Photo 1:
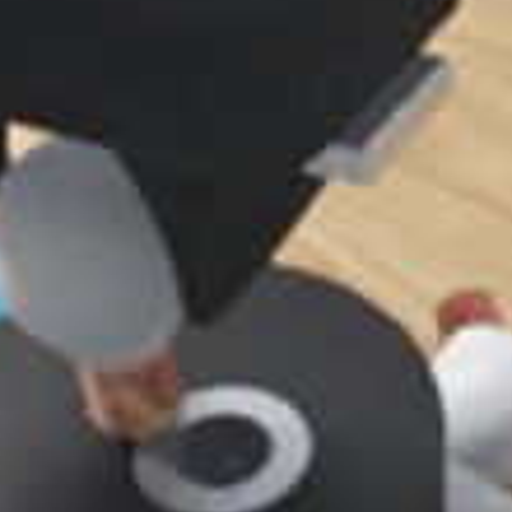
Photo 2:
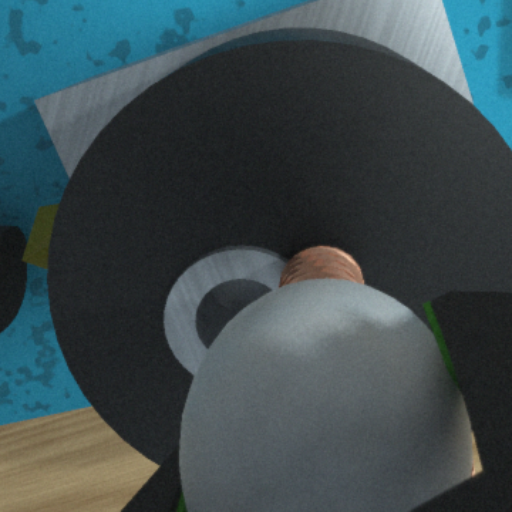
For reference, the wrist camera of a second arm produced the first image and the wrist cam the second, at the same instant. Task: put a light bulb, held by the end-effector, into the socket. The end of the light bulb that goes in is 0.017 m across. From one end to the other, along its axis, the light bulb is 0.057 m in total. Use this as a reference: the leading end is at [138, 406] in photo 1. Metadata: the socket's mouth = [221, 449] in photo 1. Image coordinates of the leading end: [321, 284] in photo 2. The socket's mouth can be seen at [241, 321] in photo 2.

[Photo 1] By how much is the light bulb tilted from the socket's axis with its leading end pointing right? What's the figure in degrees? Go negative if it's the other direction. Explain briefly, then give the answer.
Leading end at [138, 406]
50 mm back along its center line: [80, 183]
If it were straight, that would be at [90, 175]
The difference has a component of 10.7 px left
At about 6.44 px/mm, that's 10.7 / 6.44 = 1.7 mm
Its tail end leans asin(1.7 / 50) = 2° that way, so its leading end points right
Final answer: 2
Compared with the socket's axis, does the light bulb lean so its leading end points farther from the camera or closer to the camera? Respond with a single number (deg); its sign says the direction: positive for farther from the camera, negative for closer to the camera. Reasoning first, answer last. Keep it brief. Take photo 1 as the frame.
Leading end at [138, 406]
50 mm back along its center line: [80, 183]
If it were straight, that would be at [90, 175]
The difference has a component of 5.8 px closer to the camera
At about 3.45 px/mm, that's 5.8 / 3.45 = 1.7 mm
Its tail end leans asin(1.7 / 50) = 2° that way, so its leading end points farther from the camera
Final answer: 2
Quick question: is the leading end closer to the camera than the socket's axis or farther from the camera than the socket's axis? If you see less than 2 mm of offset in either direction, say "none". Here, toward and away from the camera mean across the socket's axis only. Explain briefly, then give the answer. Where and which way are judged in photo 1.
Photo 1: leading end at [138, 406], socket at [221, 449]
Photo 2: leading end at [321, 284], socket at [241, 321]
Let g be the gap along the axis, d the offset away from photo 1's camera, and s the offset to the right in photo 1
s ≈ -13.1 mm
In photo 1 it looks 9.9 mm out along the axis: 0.71 g + 0.71 d + 0.03 s = 9.9
In photo 2 it looks 14.3 mm across the axis (right is positive): 0.99 d - 0.12 s = 14.3
Solving: g = 1.6 mm, d = 12.9 mm
Final answer: farther
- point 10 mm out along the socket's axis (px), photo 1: [214, 407]
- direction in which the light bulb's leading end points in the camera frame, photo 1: [0.08, 0.66, 0.75]
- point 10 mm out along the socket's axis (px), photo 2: [235, 353]
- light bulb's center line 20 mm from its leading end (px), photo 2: [323, 344]
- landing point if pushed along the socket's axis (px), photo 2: [321, 279]
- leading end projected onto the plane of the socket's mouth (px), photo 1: [139, 413]
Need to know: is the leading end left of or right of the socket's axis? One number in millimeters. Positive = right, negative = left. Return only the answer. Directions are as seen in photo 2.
15.5
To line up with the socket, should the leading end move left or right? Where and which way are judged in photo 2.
left
